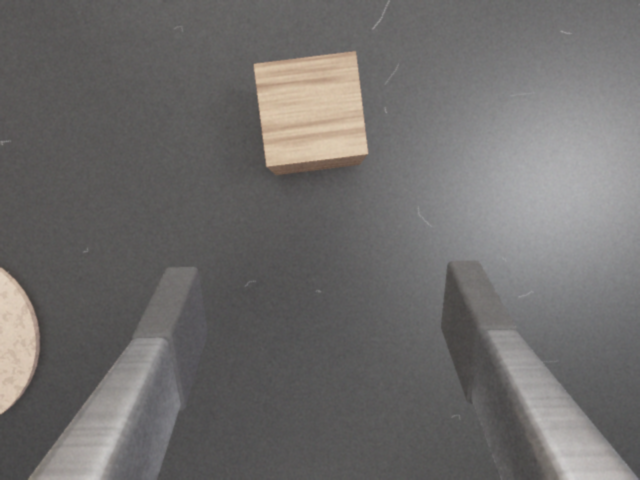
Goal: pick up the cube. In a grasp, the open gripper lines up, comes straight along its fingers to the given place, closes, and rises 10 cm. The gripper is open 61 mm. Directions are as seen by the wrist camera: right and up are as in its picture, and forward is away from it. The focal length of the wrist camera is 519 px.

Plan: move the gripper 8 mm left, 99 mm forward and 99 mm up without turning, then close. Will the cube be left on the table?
No

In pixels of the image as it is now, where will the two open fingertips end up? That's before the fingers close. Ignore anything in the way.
(234, 53) and (371, 49)

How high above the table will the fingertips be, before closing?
31 mm
